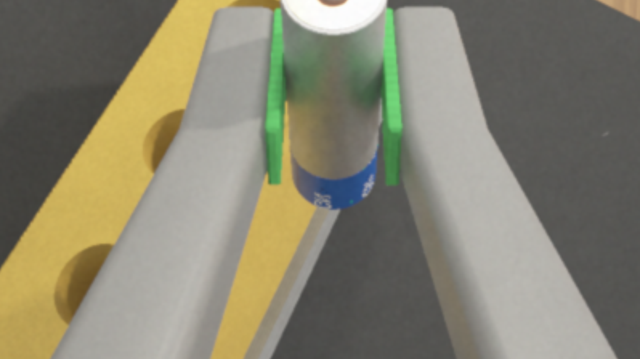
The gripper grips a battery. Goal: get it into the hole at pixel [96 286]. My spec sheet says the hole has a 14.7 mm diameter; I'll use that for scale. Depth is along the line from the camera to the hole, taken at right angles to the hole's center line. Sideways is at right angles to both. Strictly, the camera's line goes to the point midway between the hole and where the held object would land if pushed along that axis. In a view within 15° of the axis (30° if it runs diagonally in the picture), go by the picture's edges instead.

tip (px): [333, 171]
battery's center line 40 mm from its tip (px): [333, 33]
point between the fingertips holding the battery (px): [333, 34]
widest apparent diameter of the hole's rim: 95 px
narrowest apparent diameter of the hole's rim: 76 px
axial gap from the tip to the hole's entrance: 7 mm
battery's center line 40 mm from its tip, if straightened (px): [294, 39]
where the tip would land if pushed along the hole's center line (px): [338, 189]
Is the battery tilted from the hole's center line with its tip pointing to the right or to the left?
left
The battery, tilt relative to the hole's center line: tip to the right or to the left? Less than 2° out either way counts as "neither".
left
